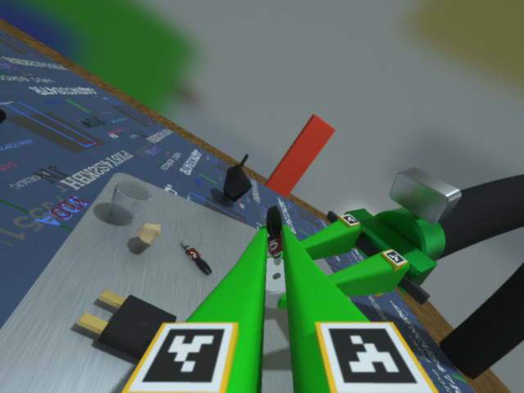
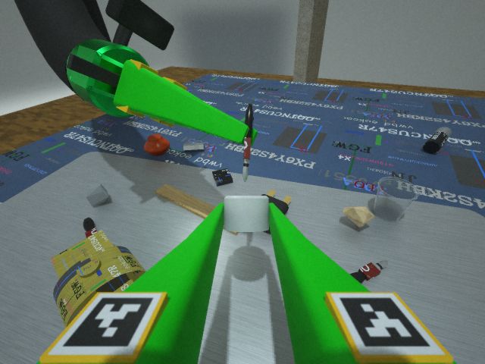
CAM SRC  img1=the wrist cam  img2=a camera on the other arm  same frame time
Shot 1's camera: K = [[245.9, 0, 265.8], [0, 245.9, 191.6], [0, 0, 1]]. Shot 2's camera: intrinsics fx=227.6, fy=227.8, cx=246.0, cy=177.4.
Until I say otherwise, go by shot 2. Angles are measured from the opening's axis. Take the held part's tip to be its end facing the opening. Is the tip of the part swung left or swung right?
It's swung left.

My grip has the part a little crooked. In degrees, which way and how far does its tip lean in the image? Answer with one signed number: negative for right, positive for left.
3.7°

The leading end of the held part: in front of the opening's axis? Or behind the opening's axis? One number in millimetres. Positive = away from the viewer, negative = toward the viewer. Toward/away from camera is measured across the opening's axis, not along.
-2.7

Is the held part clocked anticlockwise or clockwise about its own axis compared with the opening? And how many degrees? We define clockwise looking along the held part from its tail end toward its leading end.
Hard to tell from this view: somewhere between 19.0° clockwise and 11.0° anticlockwise. A closer look or another angle would help.

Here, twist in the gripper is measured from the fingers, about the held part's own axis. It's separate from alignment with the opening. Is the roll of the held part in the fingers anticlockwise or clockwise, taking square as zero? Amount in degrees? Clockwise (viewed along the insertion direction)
Unclear from this view: somewhere between 9.0° anticlockwise and 39.0° anticlockwise. I'd look again from closer, or from another side.

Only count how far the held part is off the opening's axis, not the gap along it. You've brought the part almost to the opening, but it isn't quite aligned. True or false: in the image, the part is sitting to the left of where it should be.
False

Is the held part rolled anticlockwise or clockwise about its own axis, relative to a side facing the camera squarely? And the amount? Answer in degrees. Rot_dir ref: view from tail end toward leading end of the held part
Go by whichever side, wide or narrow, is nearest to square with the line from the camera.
Hard to tell from this view: somewhere between 39.0° clockwise and 14.0° anticlockwise. I'd look again from closer, or from another side.

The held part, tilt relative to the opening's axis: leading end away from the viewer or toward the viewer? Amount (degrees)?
Away, 0.8°

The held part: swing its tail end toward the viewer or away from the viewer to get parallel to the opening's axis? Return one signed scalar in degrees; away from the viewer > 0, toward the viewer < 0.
+0.8
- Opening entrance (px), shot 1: (276, 276)
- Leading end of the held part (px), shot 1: (277, 264)
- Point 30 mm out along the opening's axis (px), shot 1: (275, 251)
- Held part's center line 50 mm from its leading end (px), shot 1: (273, 212)
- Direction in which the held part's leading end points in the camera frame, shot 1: [0.08, 0.81, 0.58]
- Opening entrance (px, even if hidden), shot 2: (241, 195)
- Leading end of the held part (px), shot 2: (244, 181)
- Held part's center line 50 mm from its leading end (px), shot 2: (249, 110)
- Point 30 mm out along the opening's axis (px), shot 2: (242, 153)
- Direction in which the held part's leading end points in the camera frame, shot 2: [-0.07, 0.99, -0.08]
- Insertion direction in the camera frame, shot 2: [0.00, 1.00, -0.09]
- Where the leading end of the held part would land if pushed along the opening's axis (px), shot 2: (244, 195)
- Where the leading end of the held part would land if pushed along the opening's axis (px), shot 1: (278, 272)
